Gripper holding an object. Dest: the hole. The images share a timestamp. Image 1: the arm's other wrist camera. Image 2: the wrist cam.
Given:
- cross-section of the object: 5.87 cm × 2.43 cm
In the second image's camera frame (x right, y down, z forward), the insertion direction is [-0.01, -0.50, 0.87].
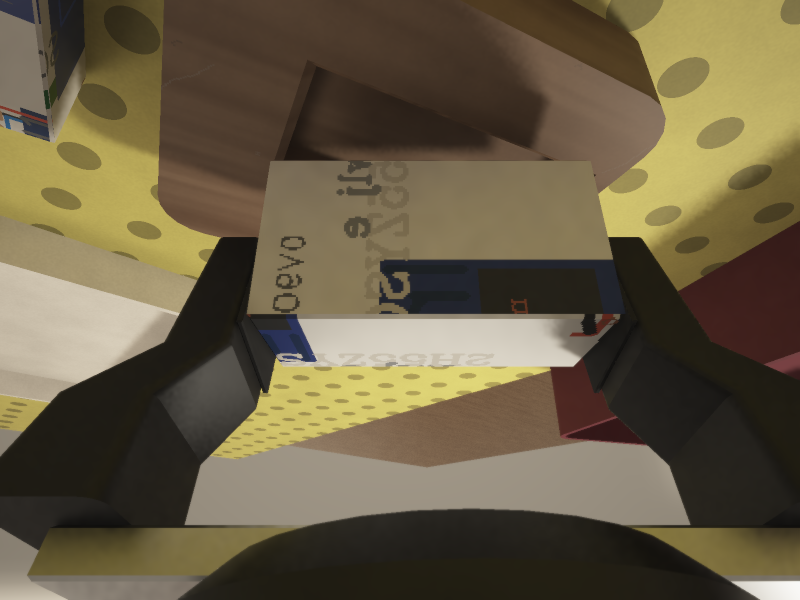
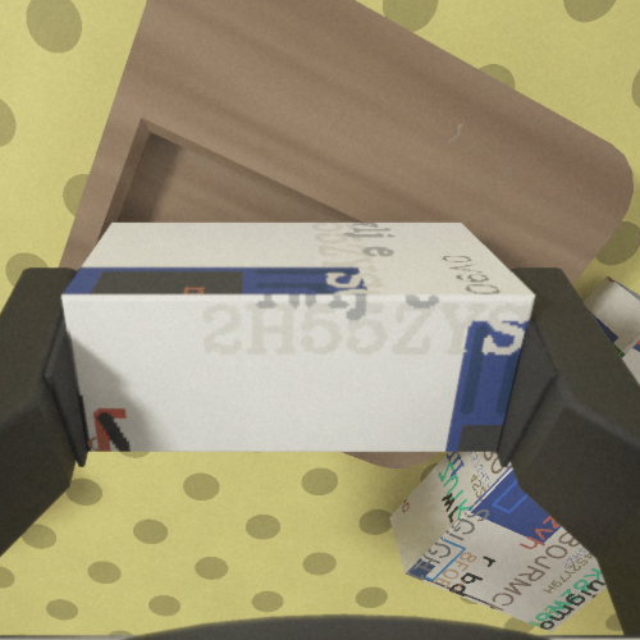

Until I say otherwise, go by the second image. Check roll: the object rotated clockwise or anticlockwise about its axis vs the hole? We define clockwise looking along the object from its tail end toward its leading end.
anticlockwise
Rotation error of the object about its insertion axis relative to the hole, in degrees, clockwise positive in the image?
-25
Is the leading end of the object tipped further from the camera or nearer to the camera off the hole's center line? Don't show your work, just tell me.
further
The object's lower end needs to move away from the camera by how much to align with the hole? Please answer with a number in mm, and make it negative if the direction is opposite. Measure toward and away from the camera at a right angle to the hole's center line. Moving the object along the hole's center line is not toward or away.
-1
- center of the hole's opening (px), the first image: (433, 173)
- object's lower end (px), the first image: (427, 200)
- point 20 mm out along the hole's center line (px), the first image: (436, 250)
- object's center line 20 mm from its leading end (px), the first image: (429, 285)
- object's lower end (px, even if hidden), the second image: (284, 288)
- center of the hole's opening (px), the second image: (274, 267)
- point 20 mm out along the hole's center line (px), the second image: (278, 314)
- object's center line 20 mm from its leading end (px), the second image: (290, 339)
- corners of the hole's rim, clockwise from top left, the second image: (148, 133), (444, 272), (376, 374), (101, 261)
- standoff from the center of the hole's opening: 8 mm
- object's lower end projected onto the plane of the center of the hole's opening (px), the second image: (282, 270)
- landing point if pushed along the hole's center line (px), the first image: (426, 170)
